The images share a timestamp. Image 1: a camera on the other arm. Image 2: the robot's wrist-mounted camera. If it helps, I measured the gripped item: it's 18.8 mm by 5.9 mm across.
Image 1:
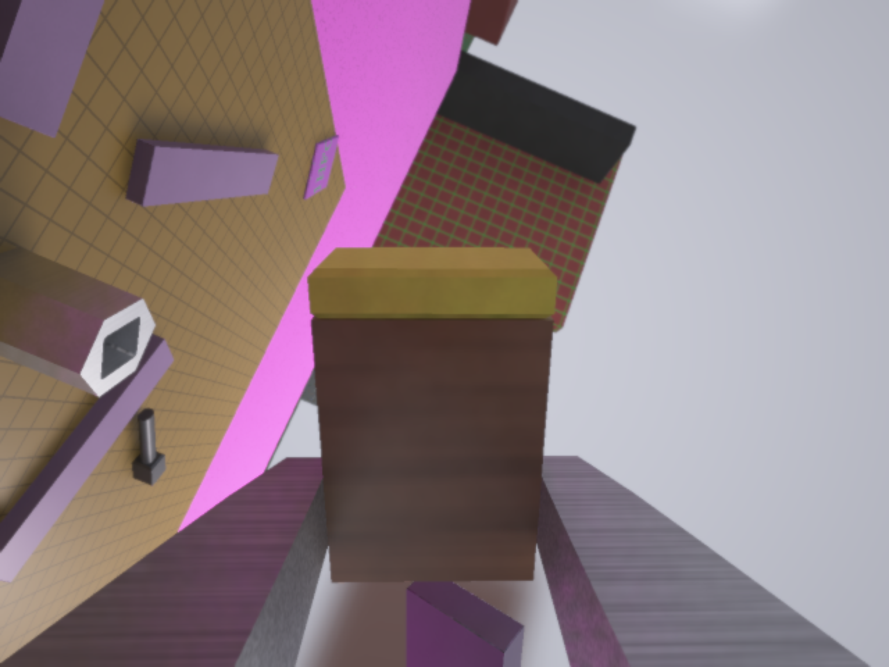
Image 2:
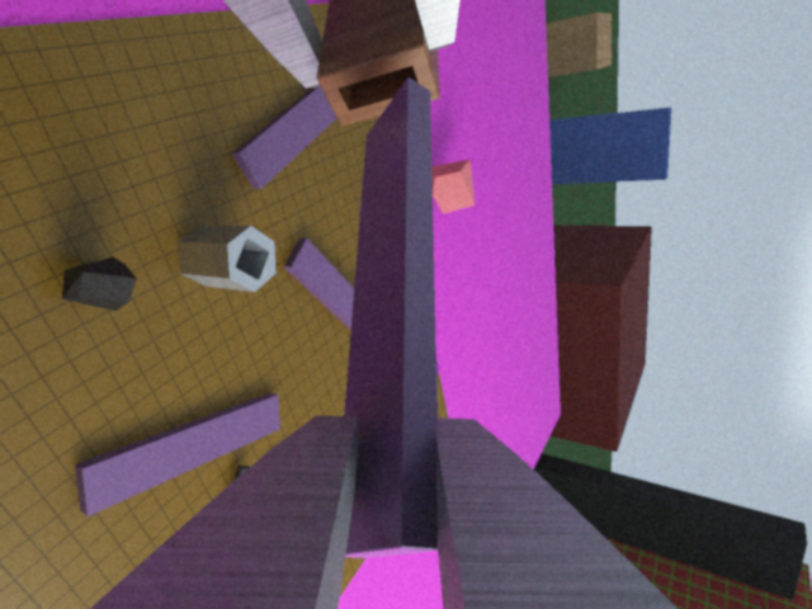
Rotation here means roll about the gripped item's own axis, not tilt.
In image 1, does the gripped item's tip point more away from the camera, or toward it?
toward
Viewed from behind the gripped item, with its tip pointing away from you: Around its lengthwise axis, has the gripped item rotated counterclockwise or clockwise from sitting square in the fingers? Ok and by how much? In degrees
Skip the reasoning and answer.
clockwise, 32°
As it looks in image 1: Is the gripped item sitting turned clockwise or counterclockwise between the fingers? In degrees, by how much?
counterclockwise, 32°
